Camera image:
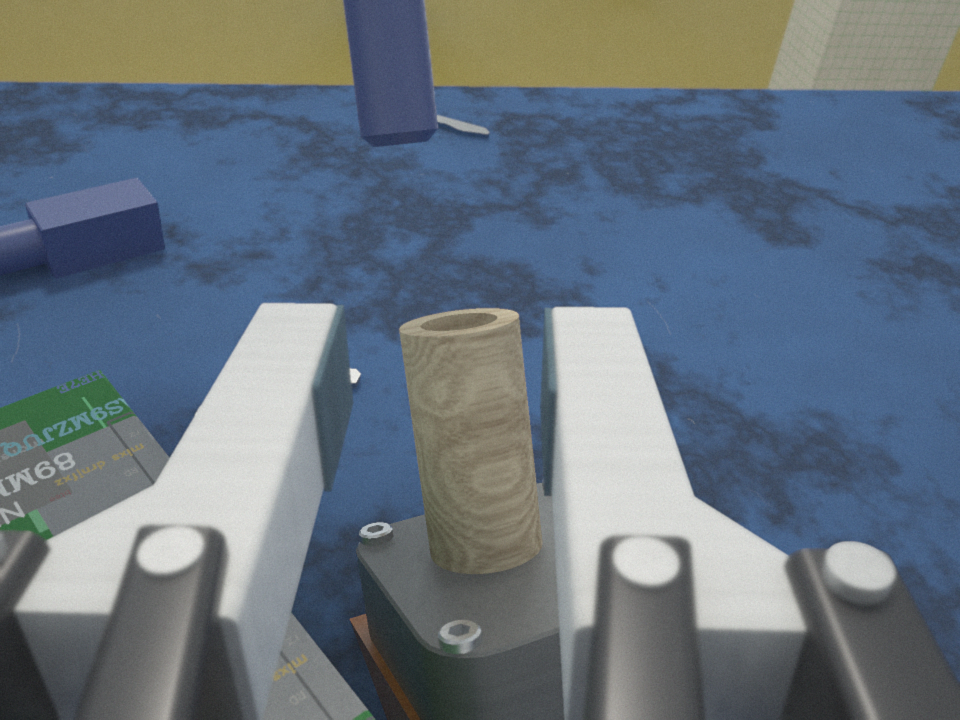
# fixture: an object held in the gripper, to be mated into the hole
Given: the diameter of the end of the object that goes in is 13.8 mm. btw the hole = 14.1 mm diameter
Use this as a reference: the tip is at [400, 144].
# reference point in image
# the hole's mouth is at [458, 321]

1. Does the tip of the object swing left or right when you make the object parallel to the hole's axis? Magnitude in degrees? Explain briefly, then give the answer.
Tip at [400, 144]
20 mm back along its center line: [386, 24]
If it were straight, that would be at [385, 25]
The difference has a component of 1.7 px right
At about 5.84 px/mm, that's 1.7 / 5.84 = 0.3 mm
Its rear end leans asin(0.3 / 20) = 1° that way, so its tip points left
So: right, 1°
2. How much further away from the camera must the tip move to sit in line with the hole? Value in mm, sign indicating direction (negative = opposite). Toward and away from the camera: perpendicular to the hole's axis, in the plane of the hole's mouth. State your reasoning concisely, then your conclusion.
Tip at [400, 144], hole at [458, 321]
Gap along the axis ≈ 32.1 mm
Pushed straight in, it lands at [424, 321]
Its miss has a component of 4.8 px away from the camera
Scale that way ≈ 1.08 px/mm
Offset = 4.8 / 1.08 = 4.4 mm
So: -4.4
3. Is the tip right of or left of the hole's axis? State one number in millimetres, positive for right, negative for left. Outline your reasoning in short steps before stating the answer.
Tip at [400, 144], hole at [458, 321]
Gap along the axis ≈ 32.1 mm
Pushed straight in, it lands at [424, 321]
Its miss has a component of 34.6 px left
Scale that way ≈ 5.46 px/mm
Offset = 34.6 / 5.46 = 6.3 mm
So: -6.3
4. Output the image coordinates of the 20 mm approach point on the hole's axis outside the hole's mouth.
[445, 210]
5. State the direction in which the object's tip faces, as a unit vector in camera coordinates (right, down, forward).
[0.10, 0.96, 0.25]
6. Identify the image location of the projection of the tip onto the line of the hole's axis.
[436, 140]
